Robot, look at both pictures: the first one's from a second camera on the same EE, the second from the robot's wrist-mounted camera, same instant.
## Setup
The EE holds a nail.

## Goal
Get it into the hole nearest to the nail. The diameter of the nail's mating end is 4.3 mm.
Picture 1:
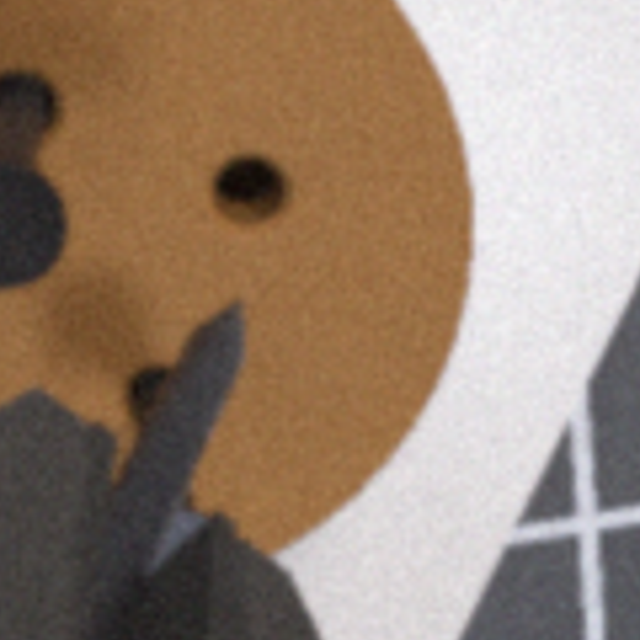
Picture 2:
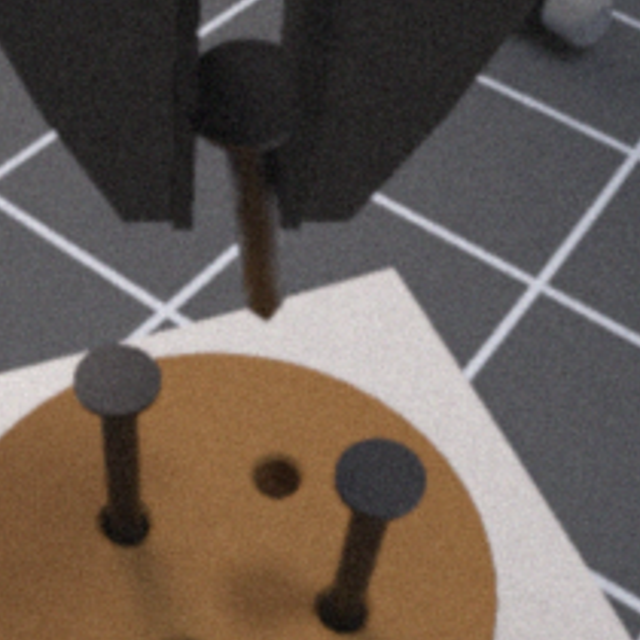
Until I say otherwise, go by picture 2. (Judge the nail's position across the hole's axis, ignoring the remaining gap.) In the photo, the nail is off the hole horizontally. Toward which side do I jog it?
The right side

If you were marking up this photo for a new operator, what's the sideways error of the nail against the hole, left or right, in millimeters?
Left, 3.6 mm

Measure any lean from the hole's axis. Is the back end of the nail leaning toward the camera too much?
Yes

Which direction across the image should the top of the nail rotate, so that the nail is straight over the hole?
Right

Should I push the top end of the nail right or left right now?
Right
